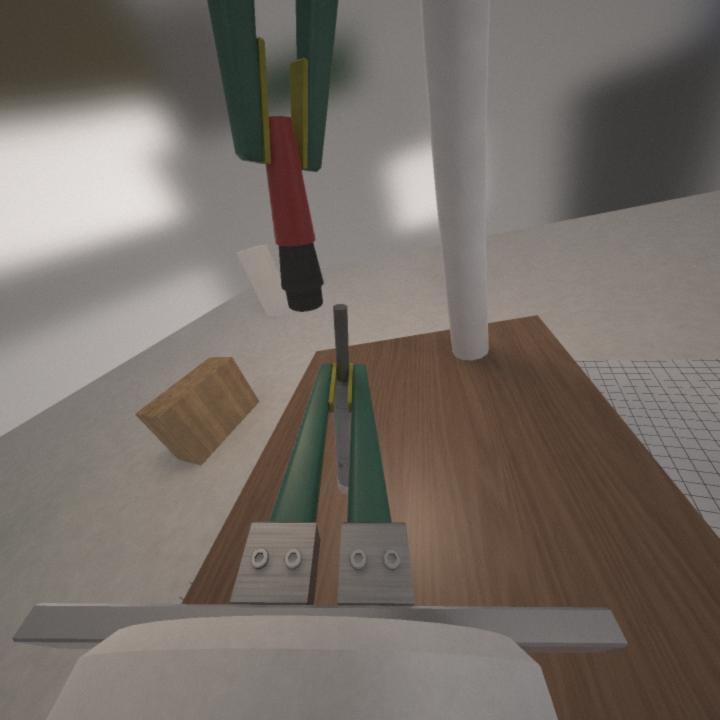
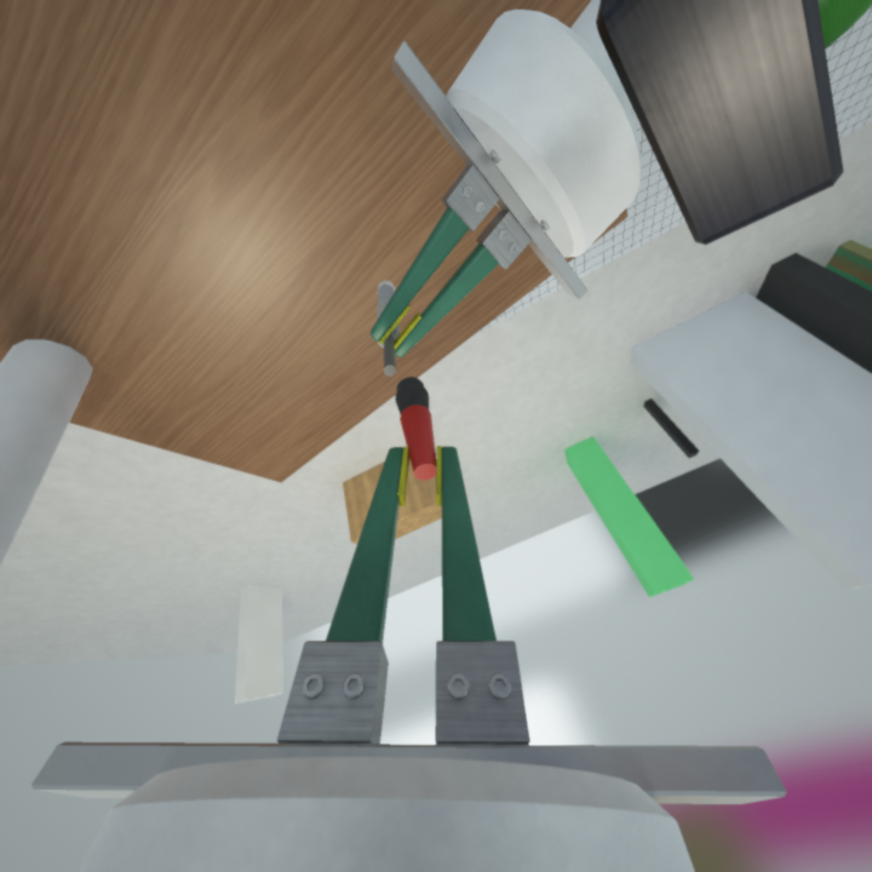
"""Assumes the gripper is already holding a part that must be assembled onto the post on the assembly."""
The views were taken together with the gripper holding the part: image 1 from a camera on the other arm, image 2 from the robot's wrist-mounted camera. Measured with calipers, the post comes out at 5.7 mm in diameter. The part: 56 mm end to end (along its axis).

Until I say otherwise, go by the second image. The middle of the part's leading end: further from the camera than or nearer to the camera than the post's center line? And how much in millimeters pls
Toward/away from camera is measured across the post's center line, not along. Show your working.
The second image: leading end at (410, 388), post at (389, 370)
The first image: leading end at (306, 304), post at (340, 307)
Let g be the gap along the axis, d the offset away from the second image's camera, and s the offset to the right in the second image
s ≈ 8.8 mm
In the second image it looks 8.8 mm out along the axis: 0.47 g + 0.88 d - 0.05 s = 8.8
In the first image it looks 1.4 mm out along the axis: 0.91 g + 0.33 d - 0.27 s = 1.4
Solving: g = 0.4 mm, d = 10.3 mm
Answer: 10.3 mm further
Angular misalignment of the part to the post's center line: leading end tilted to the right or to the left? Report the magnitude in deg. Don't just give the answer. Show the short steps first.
Leading end at (410, 388)
50 mm back along its center line: (423, 461)
If it were straight, that would be at (419, 459)
The difference has a component of 4.1 px to the right
At about 2.71 px/mm, that's 4.1 / 2.71 = 1.5 mm
Its tail end leans asin(1.5 / 50) = 2° that way, so its leading end points to the left
Answer: 2 degrees left
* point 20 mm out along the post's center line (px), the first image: (337, 253)
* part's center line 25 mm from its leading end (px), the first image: (294, 236)
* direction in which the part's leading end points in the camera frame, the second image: [-0.16, -0.64, 0.75]
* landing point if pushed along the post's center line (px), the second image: (410, 388)
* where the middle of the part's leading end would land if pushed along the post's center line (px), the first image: (306, 305)
